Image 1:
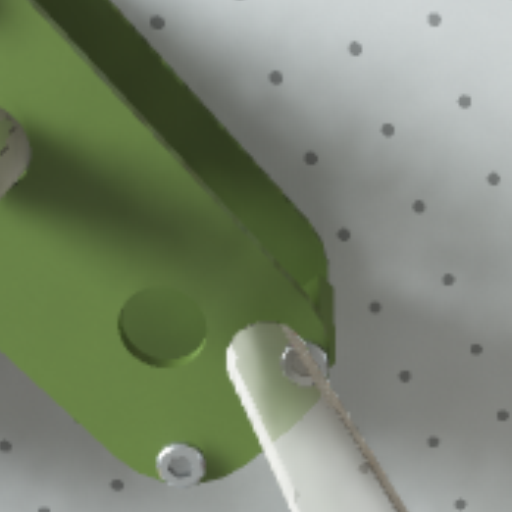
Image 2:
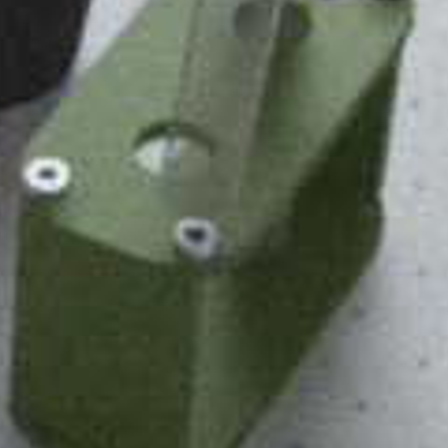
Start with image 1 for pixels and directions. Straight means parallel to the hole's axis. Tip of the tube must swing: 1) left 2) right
2
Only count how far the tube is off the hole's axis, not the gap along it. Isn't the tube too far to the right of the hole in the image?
Yes
